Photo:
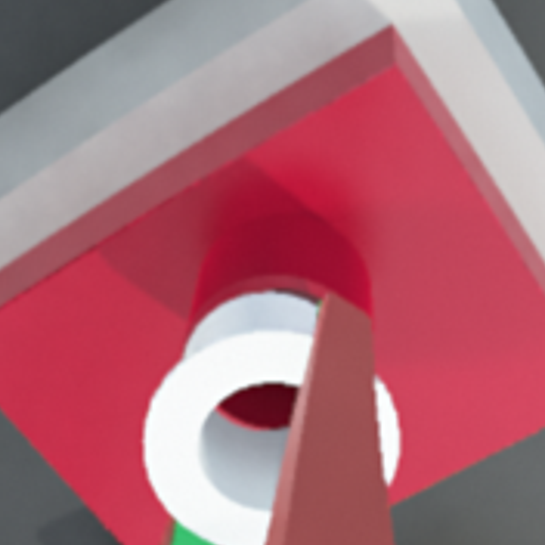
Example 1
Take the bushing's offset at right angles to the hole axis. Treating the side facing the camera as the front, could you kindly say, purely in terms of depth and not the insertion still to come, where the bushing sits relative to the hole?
In front of it
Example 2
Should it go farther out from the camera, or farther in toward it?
Farther out from the camera, 4 mm.
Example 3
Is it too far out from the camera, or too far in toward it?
Too far in toward the camera, 4 mm.
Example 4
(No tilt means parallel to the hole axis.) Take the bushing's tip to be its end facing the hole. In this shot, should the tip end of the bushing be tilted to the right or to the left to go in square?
It should be tilted to the right.
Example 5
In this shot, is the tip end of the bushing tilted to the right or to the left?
It's tilted to the left.
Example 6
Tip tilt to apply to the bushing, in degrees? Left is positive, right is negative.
-4°
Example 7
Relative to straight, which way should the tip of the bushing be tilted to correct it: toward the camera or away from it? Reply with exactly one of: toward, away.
toward
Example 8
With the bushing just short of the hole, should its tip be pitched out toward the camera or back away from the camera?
Out toward the camera
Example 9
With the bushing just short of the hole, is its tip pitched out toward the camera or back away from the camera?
Back away from the camera
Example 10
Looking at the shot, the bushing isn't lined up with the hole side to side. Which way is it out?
Left
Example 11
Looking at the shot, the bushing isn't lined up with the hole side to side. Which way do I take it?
Right
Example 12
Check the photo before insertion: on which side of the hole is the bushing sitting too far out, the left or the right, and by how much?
The left, 2 mm
